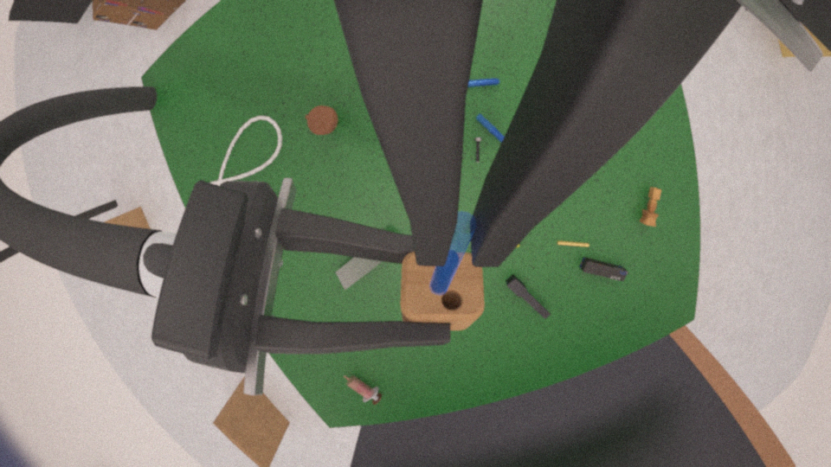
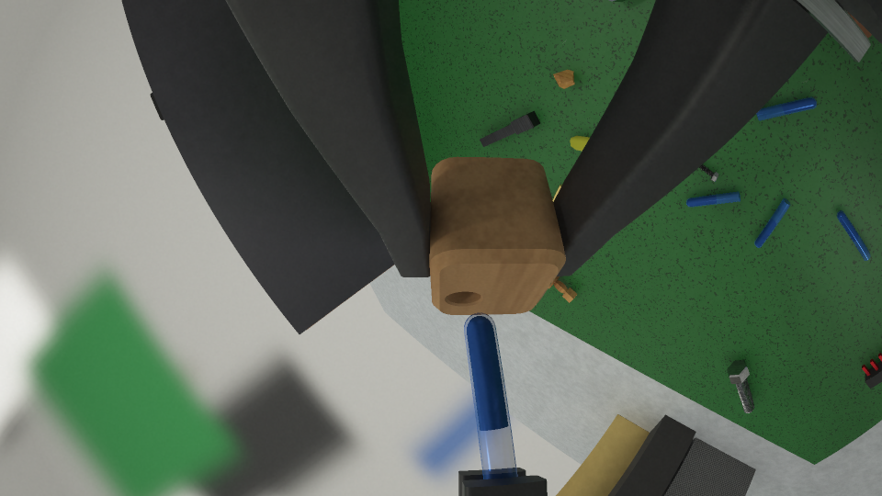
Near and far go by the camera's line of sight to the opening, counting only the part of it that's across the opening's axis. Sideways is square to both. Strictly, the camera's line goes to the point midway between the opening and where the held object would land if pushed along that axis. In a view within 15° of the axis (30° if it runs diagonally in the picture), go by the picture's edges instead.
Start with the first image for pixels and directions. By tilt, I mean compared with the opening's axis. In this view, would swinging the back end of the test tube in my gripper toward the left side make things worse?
No
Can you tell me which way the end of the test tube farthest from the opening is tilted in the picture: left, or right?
Right
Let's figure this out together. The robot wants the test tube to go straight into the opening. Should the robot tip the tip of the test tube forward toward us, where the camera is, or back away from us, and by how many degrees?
Back away from us, 8 degrees.
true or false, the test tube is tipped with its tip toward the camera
true
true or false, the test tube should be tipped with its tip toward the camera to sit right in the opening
false
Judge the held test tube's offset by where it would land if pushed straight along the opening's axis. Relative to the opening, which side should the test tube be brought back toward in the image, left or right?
Right
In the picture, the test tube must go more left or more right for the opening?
More right
